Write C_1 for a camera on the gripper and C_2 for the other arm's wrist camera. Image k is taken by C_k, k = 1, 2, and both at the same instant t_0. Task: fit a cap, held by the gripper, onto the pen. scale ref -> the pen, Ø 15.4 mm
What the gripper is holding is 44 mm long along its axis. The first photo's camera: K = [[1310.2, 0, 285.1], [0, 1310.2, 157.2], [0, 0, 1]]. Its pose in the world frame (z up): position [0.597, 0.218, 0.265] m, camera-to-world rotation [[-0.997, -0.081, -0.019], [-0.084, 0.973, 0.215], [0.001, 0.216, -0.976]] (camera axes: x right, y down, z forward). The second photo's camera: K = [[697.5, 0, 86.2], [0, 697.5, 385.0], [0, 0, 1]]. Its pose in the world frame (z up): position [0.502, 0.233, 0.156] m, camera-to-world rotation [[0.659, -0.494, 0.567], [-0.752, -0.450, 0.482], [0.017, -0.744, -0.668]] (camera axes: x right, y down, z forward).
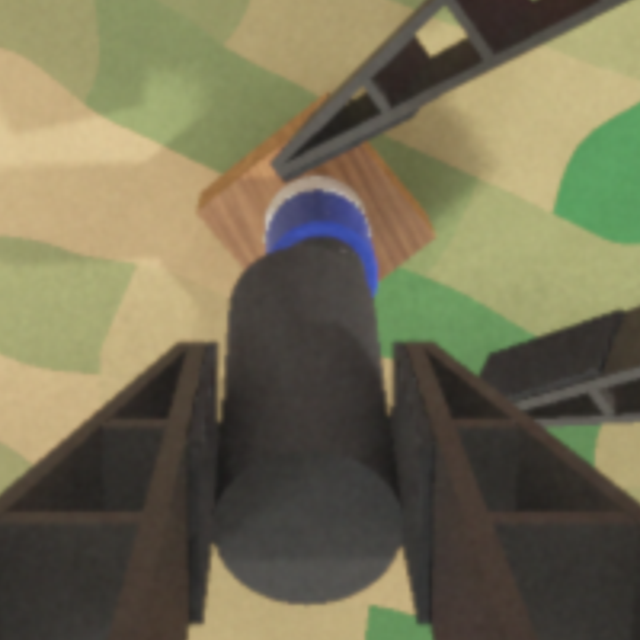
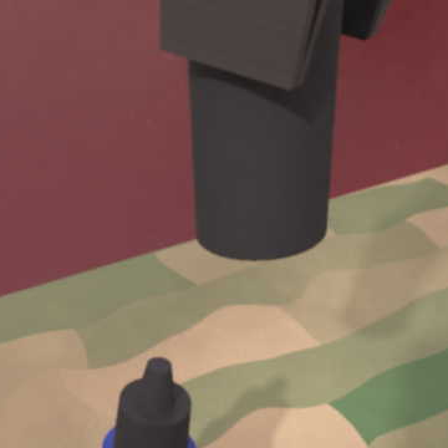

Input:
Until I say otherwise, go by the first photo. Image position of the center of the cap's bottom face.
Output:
x=301, y=309
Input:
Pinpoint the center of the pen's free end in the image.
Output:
x=325, y=322
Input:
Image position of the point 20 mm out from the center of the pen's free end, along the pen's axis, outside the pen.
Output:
x=329, y=371
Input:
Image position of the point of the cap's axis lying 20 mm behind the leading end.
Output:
x=304, y=396
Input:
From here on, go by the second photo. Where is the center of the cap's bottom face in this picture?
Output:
x=260, y=233
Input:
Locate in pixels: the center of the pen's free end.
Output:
x=159, y=364
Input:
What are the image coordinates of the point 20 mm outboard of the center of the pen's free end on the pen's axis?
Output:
x=169, y=271
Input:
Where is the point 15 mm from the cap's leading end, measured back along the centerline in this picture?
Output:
x=261, y=132
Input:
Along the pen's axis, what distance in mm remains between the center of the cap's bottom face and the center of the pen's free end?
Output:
29.6 mm
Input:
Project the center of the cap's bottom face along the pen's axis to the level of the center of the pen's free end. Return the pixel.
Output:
x=229, y=380
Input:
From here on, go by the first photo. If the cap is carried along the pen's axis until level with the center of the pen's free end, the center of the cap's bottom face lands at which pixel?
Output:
x=299, y=245
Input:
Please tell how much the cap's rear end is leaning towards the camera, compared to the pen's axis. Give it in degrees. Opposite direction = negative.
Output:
-11
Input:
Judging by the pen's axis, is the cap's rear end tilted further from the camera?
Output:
Yes
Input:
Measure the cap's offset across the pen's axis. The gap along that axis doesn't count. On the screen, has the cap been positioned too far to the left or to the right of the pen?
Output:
It has been positioned too far to the left.
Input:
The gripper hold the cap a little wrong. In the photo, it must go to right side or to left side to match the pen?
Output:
Right side
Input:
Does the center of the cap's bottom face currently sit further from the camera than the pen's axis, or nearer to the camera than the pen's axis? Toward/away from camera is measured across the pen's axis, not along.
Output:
Nearer
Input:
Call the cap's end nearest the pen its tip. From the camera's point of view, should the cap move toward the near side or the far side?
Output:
Toward the far side.
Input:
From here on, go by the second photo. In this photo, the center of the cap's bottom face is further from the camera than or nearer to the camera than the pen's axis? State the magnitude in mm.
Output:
1.3 mm nearer
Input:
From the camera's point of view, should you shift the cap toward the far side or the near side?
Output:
The far side
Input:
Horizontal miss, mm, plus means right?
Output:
12.9 mm
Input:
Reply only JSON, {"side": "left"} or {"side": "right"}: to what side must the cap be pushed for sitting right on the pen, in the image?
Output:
{"side": "left"}
